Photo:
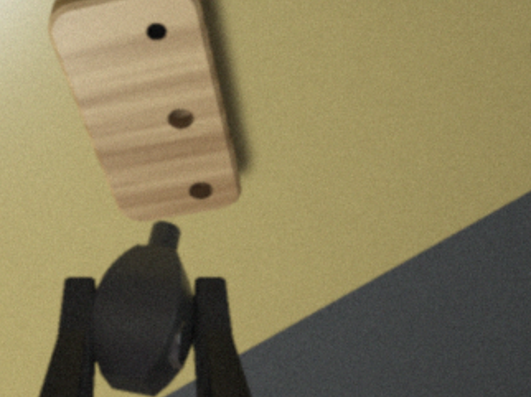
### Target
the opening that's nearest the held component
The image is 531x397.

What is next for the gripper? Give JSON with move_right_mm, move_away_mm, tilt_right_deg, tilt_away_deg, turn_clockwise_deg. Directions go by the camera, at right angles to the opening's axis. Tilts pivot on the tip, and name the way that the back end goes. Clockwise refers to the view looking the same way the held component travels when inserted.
{"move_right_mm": -0.8, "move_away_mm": -1.2, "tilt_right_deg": 15, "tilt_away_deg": -10, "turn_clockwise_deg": 0}
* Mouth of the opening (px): (156, 31)
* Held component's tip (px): (166, 228)
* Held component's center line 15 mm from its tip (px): (146, 311)
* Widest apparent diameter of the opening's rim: 21 px
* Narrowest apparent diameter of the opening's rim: 18 px
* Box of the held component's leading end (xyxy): [152, 220, 181, 237]
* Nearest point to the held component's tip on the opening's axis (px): (162, 224)
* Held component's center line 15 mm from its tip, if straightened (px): (169, 305)
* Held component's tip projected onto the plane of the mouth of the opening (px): (159, 35)
